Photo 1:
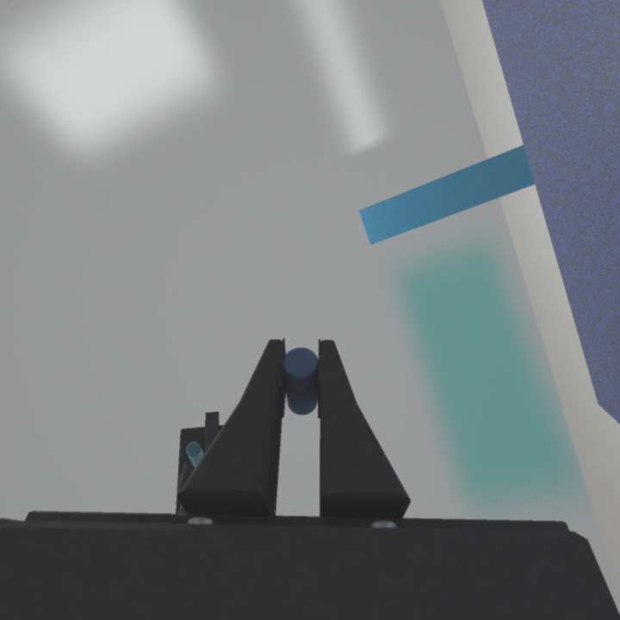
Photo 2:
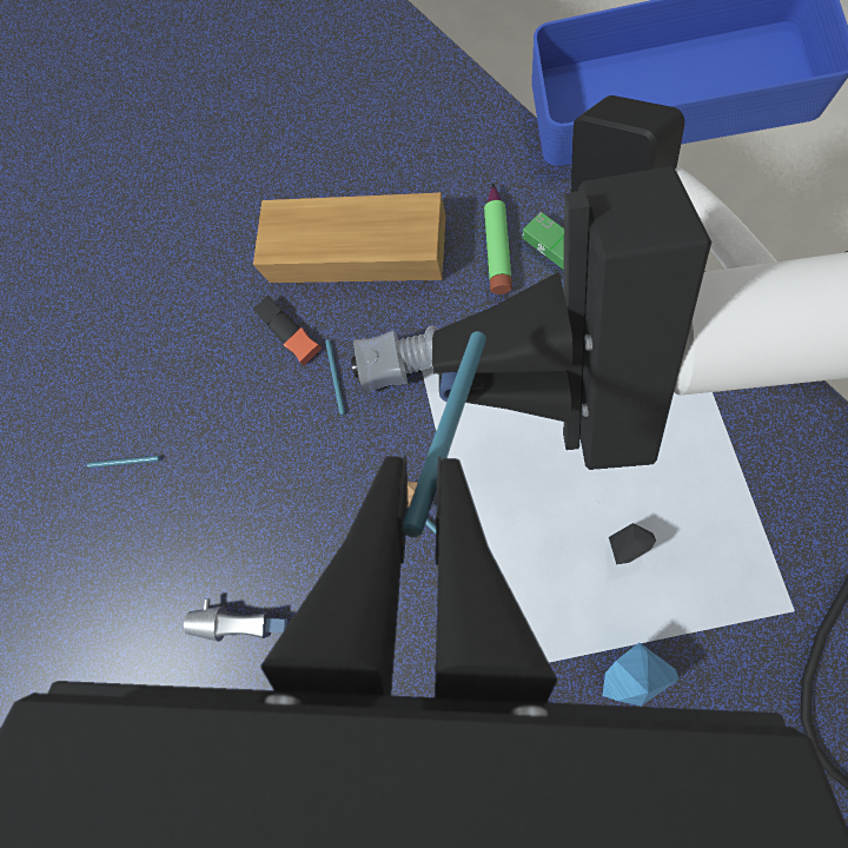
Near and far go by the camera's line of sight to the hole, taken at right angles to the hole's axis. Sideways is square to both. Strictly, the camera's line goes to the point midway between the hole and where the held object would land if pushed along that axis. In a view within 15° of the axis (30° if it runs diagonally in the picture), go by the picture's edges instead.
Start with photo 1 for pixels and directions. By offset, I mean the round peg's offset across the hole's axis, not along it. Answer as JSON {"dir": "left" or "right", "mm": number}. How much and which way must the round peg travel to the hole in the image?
{"dir": "right", "mm": 36}
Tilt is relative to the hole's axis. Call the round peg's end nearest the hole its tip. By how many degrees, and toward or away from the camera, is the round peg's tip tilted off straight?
10 degrees, toward the camera.
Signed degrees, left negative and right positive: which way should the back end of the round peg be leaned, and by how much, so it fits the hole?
+5°
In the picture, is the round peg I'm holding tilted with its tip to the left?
No
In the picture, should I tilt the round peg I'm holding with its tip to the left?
Yes
